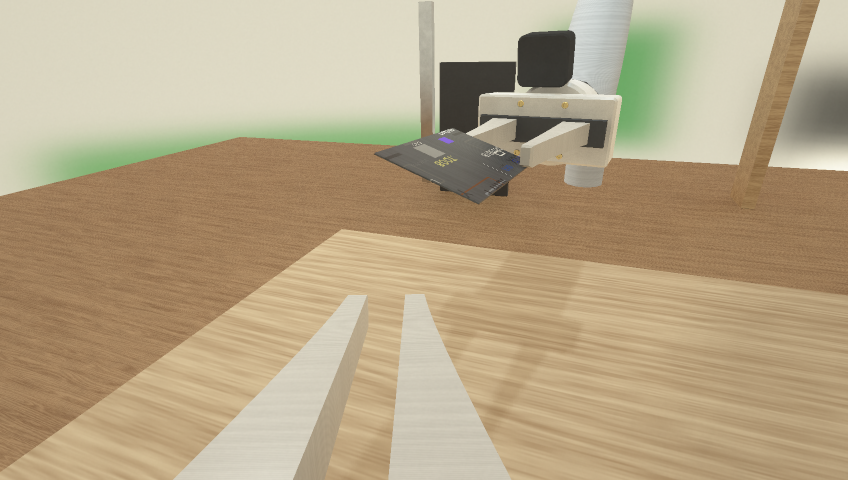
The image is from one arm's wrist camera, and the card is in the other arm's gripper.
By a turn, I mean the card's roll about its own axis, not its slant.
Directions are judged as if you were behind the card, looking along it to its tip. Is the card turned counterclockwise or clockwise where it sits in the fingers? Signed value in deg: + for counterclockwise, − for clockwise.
18

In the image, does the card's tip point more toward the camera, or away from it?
toward
